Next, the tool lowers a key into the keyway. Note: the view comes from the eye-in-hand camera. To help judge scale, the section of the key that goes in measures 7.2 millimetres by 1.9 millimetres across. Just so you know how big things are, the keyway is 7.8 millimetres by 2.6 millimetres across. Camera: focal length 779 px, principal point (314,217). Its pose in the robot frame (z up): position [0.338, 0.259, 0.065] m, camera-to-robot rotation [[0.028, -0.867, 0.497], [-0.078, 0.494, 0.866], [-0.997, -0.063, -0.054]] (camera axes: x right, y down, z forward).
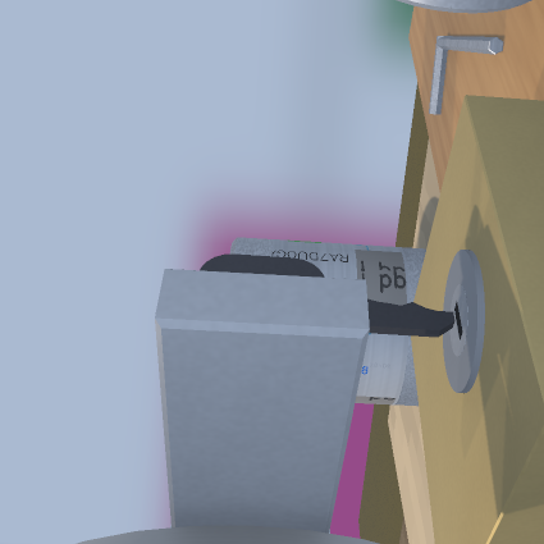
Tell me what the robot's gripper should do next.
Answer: It's lined up and straight, so slide it straight in.
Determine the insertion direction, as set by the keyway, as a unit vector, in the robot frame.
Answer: [0.00, 0.00, -1.00]
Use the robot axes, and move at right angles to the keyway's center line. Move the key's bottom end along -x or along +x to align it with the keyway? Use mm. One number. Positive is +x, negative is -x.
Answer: 0
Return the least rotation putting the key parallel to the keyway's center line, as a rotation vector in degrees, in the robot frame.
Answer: [0, 0, 0]
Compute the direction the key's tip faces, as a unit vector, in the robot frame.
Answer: [-0.01, 0.00, -1.00]
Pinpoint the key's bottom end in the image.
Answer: (453,319)
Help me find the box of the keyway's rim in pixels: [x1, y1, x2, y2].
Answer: [454, 299, 463, 341]
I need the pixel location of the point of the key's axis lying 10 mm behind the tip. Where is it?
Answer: (398,316)
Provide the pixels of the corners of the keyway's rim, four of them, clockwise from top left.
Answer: (457,299), (463,332), (460,341), (454,309)
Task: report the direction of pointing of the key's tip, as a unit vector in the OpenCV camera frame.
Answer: [1.00, 0.07, 0.05]
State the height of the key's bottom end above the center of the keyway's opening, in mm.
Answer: 1 mm
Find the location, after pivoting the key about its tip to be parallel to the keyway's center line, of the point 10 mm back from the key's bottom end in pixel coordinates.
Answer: (398,316)
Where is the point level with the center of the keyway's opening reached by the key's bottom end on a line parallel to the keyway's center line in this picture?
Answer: (458,320)
